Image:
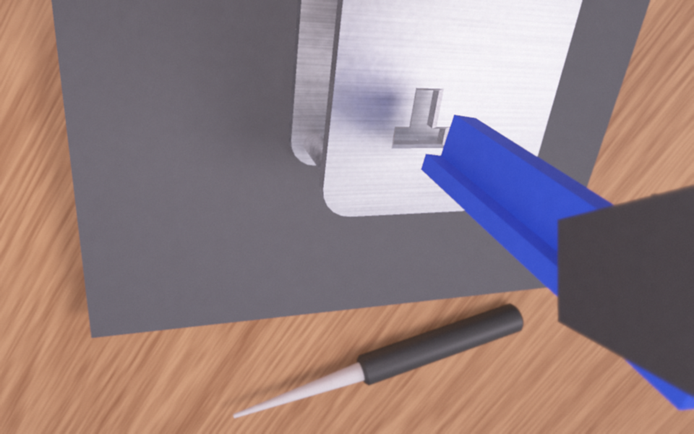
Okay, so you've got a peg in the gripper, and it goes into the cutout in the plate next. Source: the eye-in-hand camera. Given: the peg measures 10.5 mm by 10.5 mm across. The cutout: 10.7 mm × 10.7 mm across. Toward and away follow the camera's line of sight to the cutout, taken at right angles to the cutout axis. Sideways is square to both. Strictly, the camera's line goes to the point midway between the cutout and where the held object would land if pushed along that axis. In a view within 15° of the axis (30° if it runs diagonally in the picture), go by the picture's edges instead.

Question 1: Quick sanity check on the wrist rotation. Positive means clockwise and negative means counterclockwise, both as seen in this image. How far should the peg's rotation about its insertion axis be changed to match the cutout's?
-7°

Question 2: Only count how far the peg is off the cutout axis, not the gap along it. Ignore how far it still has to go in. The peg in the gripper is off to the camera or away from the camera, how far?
Away from the camera, 0.7 mm.

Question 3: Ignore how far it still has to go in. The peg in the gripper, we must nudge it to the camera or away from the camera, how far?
To the camera, 0.7 mm.

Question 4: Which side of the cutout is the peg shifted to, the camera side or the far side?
The far side, 0.7 mm.
